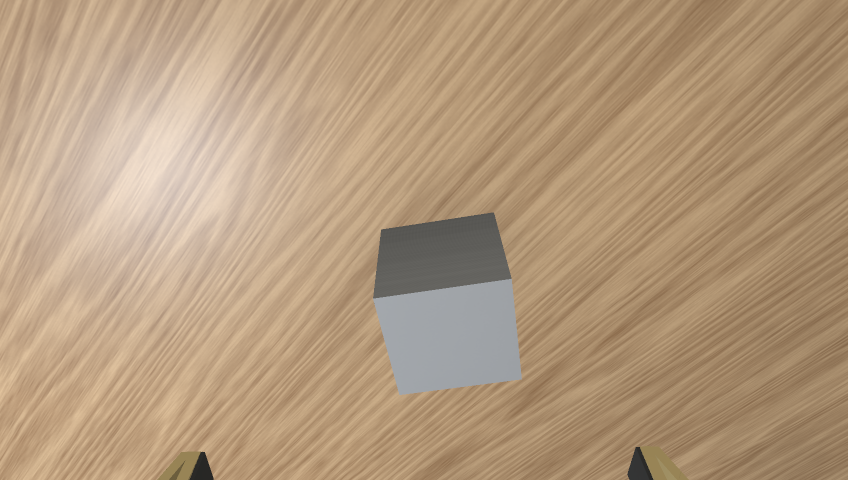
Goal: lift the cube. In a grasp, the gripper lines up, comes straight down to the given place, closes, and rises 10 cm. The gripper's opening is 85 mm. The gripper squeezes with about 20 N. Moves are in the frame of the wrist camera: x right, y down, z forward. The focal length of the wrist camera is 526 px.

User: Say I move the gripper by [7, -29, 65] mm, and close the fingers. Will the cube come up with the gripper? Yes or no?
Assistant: Yes

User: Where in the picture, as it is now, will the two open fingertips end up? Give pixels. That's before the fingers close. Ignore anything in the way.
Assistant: [312, 290] and [573, 287]

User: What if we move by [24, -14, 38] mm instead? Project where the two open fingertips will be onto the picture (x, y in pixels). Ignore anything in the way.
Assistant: [355, 352] and [664, 349]
